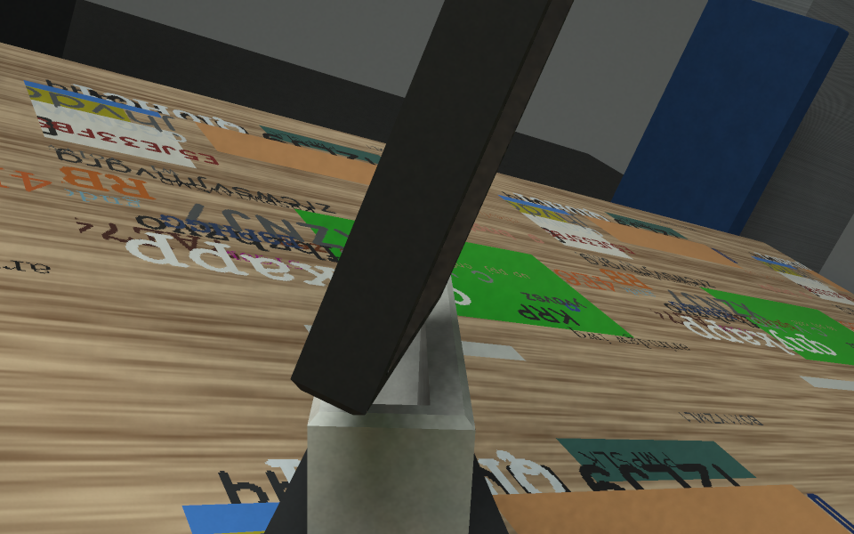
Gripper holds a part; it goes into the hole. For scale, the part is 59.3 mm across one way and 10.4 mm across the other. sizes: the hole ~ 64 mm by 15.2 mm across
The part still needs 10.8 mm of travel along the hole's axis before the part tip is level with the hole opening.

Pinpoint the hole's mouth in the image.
(387, 329)
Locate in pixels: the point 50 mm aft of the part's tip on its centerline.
(507, 37)
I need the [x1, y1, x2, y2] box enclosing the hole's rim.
[335, 276, 430, 405]
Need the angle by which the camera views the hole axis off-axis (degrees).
68°
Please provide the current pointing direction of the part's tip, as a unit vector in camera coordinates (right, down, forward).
[-0.39, 0.88, 0.26]
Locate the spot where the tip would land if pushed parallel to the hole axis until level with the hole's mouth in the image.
(376, 399)
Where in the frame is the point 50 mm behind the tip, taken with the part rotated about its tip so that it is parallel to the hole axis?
(386, 9)
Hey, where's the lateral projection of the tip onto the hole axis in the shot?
(388, 277)
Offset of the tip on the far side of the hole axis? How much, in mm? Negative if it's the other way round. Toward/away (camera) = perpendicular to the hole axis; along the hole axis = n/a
-30
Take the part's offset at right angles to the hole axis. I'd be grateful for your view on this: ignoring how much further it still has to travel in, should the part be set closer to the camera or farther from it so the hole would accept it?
farther
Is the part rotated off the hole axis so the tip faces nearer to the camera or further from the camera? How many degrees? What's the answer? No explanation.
0°
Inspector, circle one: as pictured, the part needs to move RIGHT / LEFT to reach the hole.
Right
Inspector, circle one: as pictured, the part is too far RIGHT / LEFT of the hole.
Left
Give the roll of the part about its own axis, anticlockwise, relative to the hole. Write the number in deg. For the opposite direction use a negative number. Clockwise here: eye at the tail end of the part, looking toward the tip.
-12
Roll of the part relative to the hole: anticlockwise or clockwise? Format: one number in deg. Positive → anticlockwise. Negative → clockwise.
-12
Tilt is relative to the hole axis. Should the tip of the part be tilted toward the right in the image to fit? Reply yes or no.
yes
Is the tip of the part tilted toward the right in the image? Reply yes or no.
no
